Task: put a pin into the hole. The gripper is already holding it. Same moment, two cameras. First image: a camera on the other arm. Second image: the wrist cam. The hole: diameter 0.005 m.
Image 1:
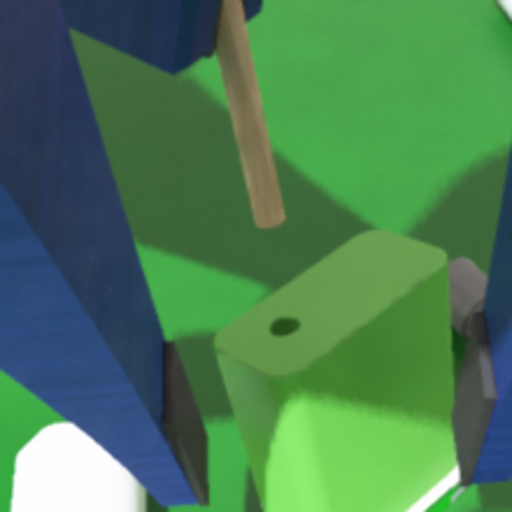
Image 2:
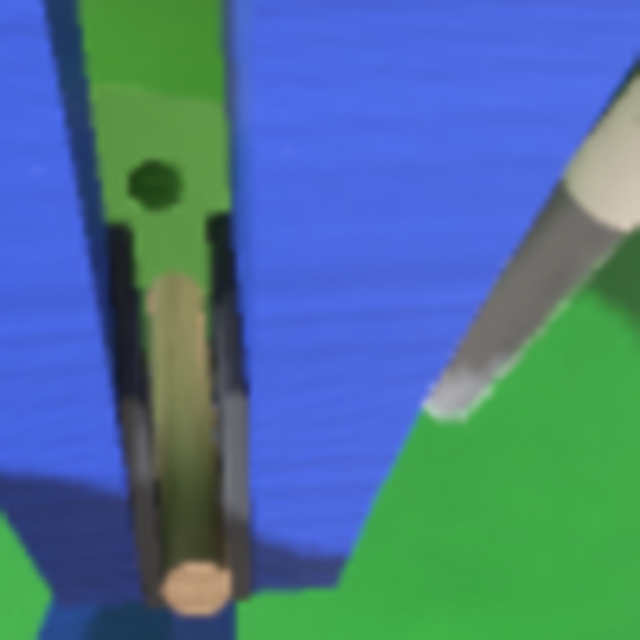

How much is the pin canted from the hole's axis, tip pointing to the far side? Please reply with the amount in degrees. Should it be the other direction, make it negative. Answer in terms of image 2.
0

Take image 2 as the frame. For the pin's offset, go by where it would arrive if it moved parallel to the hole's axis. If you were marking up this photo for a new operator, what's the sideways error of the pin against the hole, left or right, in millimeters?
Right, 0.8 mm

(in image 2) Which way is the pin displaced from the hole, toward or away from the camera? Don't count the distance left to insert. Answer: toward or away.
away

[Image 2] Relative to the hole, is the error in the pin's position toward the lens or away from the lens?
Away from the lens
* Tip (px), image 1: (270, 220)
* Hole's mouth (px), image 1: (284, 326)
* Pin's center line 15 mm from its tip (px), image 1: (247, 115)
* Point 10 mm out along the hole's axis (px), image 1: (272, 271)
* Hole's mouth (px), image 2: (156, 186)
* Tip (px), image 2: (174, 295)
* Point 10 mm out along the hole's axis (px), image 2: (160, 239)
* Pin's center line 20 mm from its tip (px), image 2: (185, 430)
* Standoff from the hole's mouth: 18.0 mm
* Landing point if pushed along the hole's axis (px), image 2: (166, 196)
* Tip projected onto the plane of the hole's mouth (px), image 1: (292, 324)
